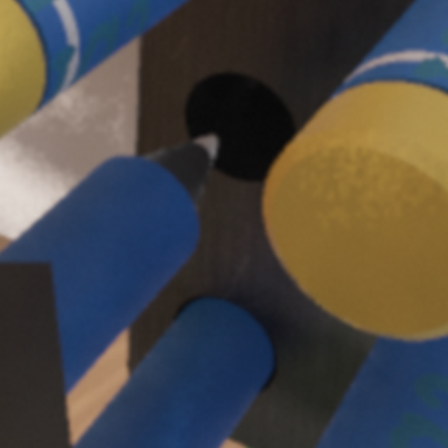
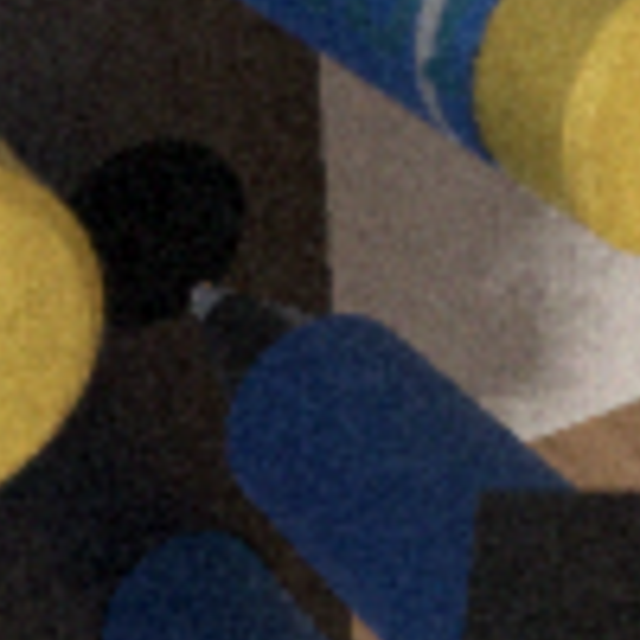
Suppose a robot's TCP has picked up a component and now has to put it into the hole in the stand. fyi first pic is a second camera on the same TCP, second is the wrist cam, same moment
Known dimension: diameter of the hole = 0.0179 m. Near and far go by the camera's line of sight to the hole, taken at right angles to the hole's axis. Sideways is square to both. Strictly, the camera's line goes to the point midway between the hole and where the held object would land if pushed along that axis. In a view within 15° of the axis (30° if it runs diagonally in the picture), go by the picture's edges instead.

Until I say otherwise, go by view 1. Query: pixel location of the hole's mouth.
(239, 127)
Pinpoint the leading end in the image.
(212, 141)
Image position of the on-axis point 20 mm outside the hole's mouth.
(181, 186)
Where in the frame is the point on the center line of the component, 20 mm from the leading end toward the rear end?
(149, 204)
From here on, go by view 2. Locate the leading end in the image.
(201, 293)
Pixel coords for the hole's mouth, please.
(153, 233)
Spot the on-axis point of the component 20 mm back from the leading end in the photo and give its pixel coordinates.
(309, 399)
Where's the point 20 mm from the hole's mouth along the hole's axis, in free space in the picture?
(252, 328)
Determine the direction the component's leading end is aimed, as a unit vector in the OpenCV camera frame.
[-0.55, -0.24, 0.80]
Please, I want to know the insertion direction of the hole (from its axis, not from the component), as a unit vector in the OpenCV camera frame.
[-0.55, -0.24, 0.80]
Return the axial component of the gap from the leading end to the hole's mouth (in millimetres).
9.1
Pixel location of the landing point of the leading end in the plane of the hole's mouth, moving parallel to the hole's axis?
(158, 252)
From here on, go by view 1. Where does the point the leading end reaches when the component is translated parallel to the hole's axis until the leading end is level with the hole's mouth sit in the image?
(237, 115)
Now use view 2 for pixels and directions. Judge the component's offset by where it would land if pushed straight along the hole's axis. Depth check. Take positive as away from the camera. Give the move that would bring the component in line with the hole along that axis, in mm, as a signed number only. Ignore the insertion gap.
-1.7
